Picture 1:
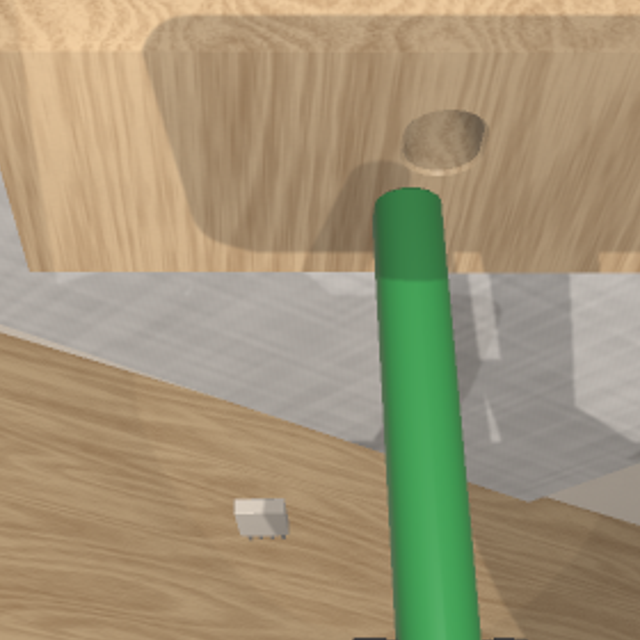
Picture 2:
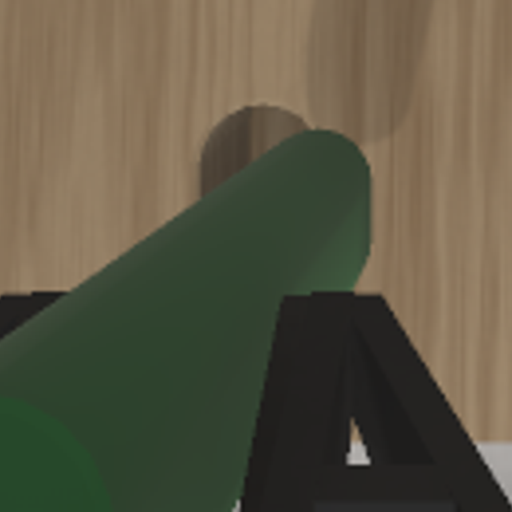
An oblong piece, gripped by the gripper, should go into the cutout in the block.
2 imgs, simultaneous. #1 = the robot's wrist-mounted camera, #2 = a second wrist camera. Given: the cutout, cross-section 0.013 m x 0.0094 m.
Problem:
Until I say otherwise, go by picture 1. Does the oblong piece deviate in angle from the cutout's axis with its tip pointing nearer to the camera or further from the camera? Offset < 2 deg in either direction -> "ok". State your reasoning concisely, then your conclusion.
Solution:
Tip at (406, 209)
30 mm back along its center line: (424, 463)
If it were straight, that would be at (427, 457)
The difference has a component of 6.5 px further from the camera
At about 3.62 px/mm, that's 6.5 / 3.62 = 1.8 mm
Its tail end leans asin(1.8 / 30) = 3° that way, so its tip points nearer to the camera
Answer: nearer

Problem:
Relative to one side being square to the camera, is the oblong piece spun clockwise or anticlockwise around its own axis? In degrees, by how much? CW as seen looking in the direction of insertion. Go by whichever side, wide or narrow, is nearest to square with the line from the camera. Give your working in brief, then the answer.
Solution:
Across its tip, its midline runs from (373, 209) to (439, 210)
Square to the camera, that would run from (373, 212) to (439, 207)
So it's rolled about 8° clockwise
Answer: clockwise, 8 deg

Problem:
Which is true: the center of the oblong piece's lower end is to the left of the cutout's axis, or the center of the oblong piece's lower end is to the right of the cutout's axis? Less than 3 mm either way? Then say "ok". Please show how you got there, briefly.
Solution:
Tip at (406, 209), cutout at (443, 144)
Gap along the axis ≈ 9.2 mm
Pushed straight in, it lands at (401, 145)
Its miss has a component of 43.0 px to the left
Scale that way ≈ 8.25 px/mm
Offset = 43.0 / 8.25 = 5.2 mm
Answer: left

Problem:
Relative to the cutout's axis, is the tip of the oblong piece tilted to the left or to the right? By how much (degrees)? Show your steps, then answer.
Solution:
Tip at (406, 209)
30 mm back along its center line: (424, 463)
If it were straight, that would be at (427, 457)
The difference has a component of 3.0 px to the left
At about 9.7 px/mm, that's 3.0 / 9.7 = 0.3 mm
Its tail end leans asin(0.3 / 30) = 1° that way, so its tip points to the right
Answer: right, 1 deg
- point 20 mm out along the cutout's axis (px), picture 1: (459, 289)
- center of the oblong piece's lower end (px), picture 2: (316, 213)
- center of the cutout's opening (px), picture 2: (260, 195)
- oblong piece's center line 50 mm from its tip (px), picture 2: (188, 362)
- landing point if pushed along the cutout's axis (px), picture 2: (330, 189)
